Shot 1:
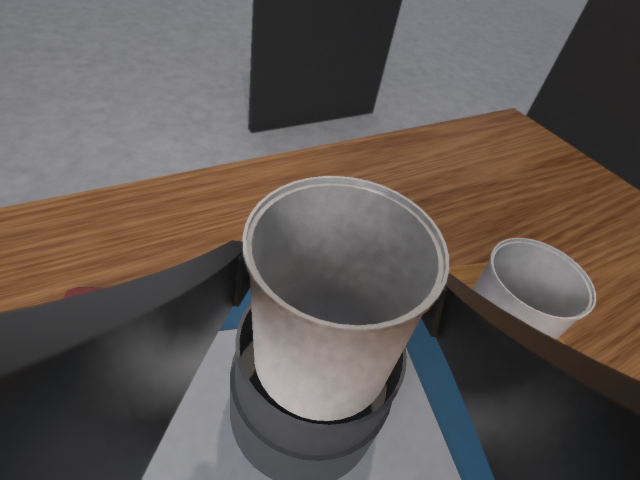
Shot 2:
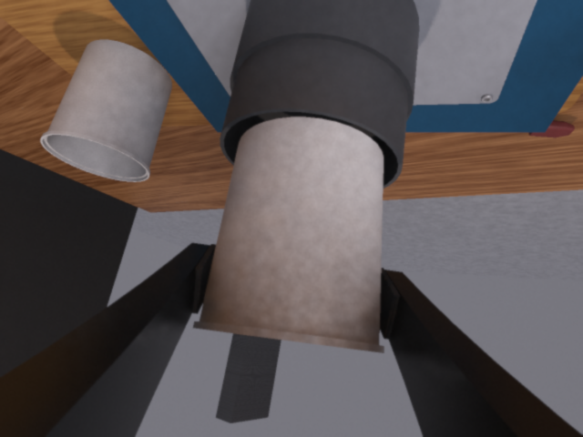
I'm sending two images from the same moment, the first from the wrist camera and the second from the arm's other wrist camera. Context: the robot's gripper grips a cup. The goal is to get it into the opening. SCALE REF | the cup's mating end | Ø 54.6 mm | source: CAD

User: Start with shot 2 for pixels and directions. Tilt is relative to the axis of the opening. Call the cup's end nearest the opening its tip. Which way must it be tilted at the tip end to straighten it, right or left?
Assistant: right
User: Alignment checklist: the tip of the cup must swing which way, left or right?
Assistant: right
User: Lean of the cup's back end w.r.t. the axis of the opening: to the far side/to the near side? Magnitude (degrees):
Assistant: Near side, 1°
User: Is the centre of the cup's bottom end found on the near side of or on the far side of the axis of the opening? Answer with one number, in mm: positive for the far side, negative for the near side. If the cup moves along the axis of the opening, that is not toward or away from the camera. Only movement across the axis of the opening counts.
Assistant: -6.0
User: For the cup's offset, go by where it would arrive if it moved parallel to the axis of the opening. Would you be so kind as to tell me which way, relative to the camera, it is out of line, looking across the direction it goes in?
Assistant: Toward the camera
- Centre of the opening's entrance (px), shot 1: (322, 341)
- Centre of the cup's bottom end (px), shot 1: (322, 352)
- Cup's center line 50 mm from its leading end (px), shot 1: (339, 274)
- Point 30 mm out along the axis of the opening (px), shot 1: (335, 298)
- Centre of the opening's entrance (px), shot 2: (308, 163)
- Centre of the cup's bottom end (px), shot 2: (309, 159)
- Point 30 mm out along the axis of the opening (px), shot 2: (296, 234)
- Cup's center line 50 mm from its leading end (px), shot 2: (293, 291)
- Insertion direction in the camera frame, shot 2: [0.17, -0.94, 0.30]
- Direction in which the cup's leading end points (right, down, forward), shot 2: [0.12, -0.94, 0.32]
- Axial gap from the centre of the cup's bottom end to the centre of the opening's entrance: 1.5 mm
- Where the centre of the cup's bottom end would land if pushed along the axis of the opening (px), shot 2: (310, 156)
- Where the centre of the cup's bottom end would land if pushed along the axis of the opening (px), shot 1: (321, 354)
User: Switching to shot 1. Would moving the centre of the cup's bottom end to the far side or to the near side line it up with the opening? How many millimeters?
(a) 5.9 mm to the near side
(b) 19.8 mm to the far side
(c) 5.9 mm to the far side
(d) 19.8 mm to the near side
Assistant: c
